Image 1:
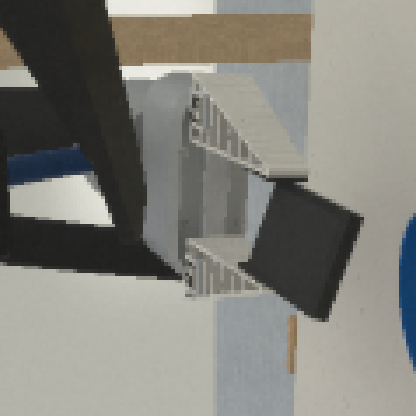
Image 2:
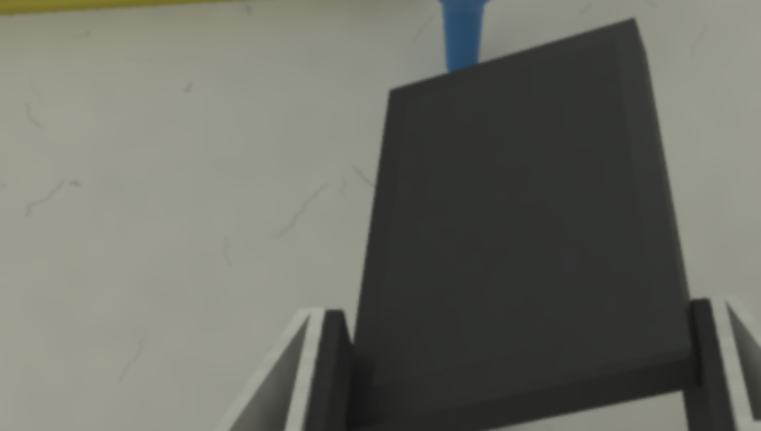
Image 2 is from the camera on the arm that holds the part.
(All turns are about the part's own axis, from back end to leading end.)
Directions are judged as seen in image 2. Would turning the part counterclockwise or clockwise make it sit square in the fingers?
clockwise
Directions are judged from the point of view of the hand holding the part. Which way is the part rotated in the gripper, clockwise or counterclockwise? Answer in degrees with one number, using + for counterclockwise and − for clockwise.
+17
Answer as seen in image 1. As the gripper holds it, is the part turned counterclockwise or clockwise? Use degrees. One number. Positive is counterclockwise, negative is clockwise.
-17
